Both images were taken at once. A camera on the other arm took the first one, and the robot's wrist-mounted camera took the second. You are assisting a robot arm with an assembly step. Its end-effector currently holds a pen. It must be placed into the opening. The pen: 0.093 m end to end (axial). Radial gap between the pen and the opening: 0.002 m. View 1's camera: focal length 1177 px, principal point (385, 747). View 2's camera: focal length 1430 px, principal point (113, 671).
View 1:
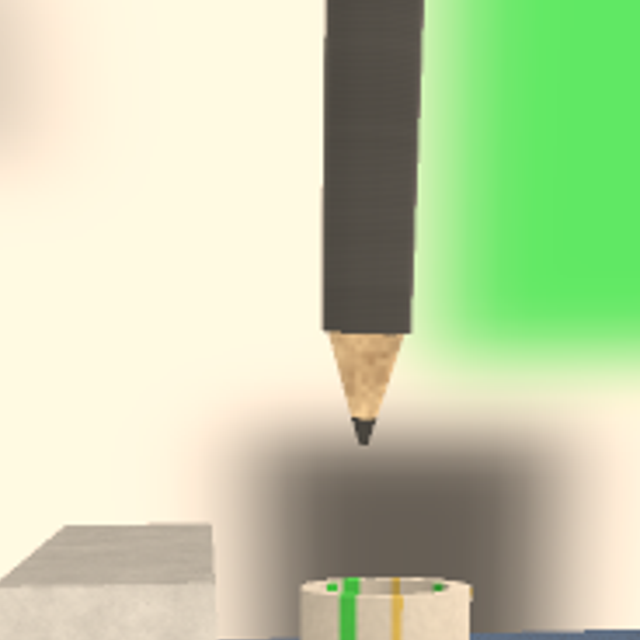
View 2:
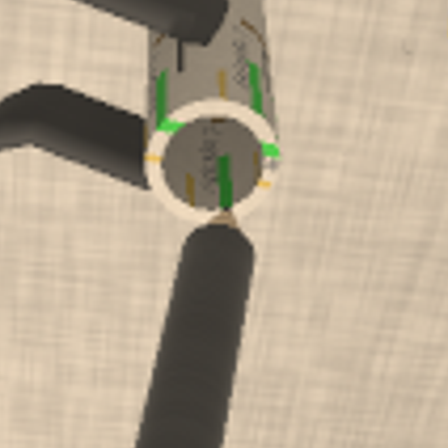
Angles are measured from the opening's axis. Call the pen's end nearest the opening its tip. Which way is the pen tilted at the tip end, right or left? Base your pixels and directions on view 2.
Right

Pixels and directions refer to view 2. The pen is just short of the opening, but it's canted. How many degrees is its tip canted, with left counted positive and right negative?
-8°

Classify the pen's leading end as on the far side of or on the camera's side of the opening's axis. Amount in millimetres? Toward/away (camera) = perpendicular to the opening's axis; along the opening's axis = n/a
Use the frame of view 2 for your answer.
Camera's side, 1.6 mm

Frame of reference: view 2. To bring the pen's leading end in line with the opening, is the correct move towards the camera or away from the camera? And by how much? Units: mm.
Away, 1.6 mm

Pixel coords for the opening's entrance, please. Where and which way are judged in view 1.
(385, 586)

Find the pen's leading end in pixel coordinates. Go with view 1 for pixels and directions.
(363, 444)

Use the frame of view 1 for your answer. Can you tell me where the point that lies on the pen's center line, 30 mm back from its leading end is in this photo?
(373, 59)

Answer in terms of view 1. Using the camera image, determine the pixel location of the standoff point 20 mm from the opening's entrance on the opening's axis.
(385, 356)

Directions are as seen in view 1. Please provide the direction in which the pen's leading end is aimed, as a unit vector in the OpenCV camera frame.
[-0.03, 0.93, 0.38]

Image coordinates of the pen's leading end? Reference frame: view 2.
(227, 208)

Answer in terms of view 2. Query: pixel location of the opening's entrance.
(212, 164)

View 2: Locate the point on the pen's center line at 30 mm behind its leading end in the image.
(193, 375)

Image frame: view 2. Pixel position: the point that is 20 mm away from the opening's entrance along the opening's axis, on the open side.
(217, 260)

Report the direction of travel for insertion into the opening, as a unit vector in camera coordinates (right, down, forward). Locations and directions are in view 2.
[0.02, -0.75, 0.66]

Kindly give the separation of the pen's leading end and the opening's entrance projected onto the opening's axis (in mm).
12.6 mm

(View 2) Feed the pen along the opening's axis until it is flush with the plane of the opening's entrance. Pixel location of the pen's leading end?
(224, 150)

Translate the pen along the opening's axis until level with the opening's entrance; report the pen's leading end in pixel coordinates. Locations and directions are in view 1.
(364, 585)
